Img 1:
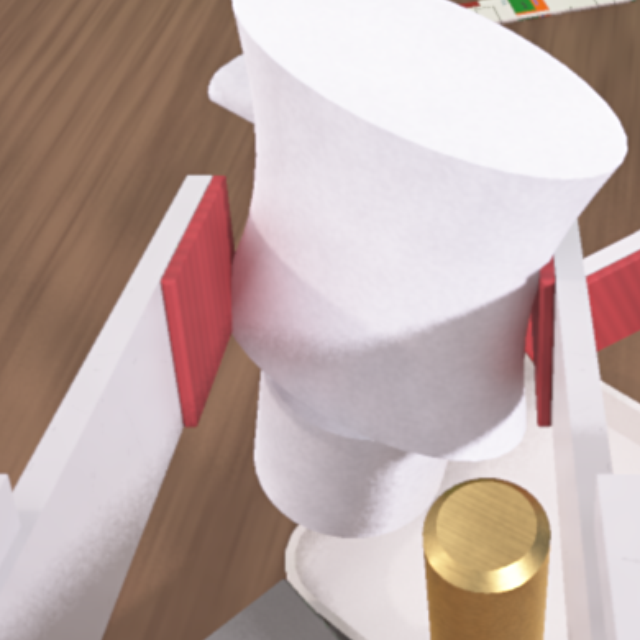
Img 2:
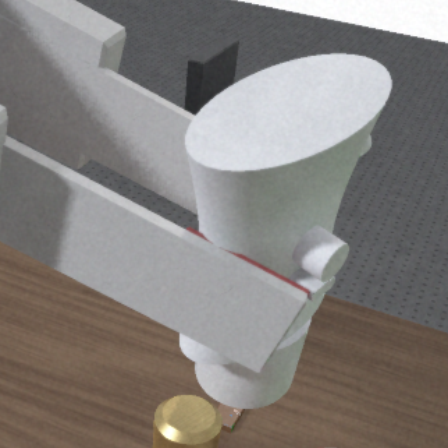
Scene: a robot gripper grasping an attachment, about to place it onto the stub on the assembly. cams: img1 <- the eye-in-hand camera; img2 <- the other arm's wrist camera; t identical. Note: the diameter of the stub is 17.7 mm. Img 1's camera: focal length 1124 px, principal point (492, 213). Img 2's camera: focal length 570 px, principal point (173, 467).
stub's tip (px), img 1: (486, 524)
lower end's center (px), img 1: (350, 454)
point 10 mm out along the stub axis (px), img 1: (486, 483)
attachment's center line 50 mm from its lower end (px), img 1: (399, 195)
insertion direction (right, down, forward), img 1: [0.00, 0.73, 0.69]
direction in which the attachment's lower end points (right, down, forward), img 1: [-0.19, 0.71, 0.67]
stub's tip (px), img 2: (189, 413)
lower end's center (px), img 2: (243, 369)
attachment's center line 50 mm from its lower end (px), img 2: (274, 204)
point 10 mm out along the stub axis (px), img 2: (192, 384)
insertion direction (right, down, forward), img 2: [-0.07, 0.63, 0.77]
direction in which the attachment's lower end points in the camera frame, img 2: [-0.01, 0.49, 0.87]
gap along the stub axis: 2.6 mm
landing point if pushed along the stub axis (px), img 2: (242, 376)
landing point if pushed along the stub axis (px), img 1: (352, 464)
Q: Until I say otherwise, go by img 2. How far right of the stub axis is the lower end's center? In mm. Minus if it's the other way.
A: 12.2
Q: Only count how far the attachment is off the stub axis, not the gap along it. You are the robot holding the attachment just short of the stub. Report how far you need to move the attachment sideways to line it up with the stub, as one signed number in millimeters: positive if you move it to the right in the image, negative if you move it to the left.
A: -12.2 mm
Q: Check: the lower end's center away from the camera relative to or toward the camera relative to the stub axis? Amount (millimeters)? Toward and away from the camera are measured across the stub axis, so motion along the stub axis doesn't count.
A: away, 17.5 mm
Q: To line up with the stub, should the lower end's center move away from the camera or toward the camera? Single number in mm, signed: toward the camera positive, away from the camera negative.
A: 17.5
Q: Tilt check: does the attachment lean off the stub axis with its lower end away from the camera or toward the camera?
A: away
